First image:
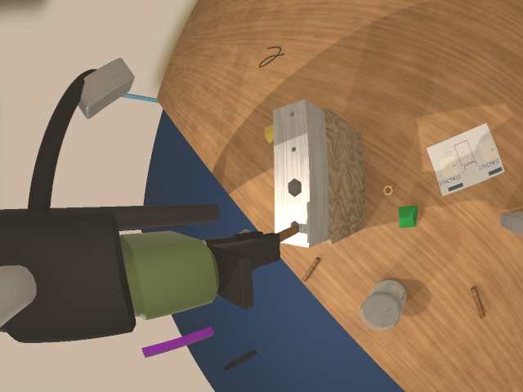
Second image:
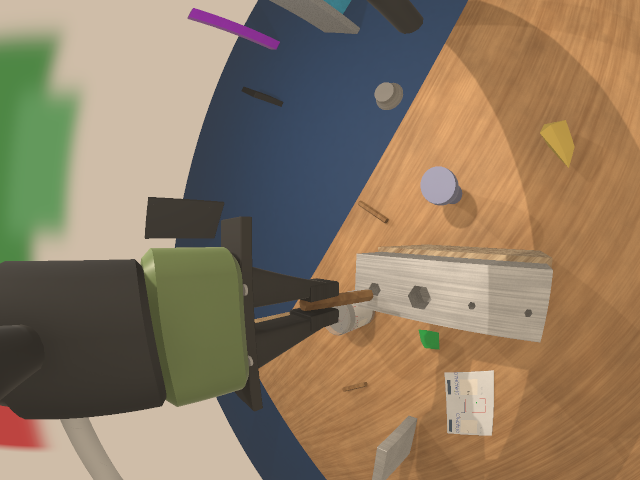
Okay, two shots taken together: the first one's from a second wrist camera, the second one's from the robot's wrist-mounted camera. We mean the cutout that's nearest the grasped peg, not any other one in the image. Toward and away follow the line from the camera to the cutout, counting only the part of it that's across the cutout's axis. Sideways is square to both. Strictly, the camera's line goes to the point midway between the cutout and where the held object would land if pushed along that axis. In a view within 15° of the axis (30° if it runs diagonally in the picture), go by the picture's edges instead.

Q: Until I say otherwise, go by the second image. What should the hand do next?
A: Swing the grasped peg's rear end 6° toward the bottom of the picture and 9° nearer to the camera, pivoting on its tip. Roll it 2° clockwise, as seen from its rear end. Shift the grasped peg 2.7 mm toward the top of the picture and 3.2 mm nearer to the camera. Then guide it straight in.
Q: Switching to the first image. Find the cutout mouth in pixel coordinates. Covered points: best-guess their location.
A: (294, 226)
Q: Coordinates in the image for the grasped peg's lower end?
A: (295, 229)
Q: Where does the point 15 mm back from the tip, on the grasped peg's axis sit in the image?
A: (285, 234)
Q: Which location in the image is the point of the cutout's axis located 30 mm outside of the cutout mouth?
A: (272, 230)
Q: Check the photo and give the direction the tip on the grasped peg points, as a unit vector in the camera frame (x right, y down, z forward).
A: [0.72, -0.19, 0.67]
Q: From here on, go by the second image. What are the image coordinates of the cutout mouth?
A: (374, 289)
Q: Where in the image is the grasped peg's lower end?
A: (369, 294)
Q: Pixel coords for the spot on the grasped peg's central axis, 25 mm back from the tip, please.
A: (342, 298)
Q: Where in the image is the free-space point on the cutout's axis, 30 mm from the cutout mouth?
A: (348, 296)
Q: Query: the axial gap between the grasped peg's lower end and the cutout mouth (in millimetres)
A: 3.5
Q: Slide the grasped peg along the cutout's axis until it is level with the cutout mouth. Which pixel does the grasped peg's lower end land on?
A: (372, 294)
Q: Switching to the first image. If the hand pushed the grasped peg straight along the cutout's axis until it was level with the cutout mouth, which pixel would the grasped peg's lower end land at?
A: (298, 228)
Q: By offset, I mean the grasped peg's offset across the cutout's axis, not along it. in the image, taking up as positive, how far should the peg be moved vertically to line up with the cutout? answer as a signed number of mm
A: +2.7 mm
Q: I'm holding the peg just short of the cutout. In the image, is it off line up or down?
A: down
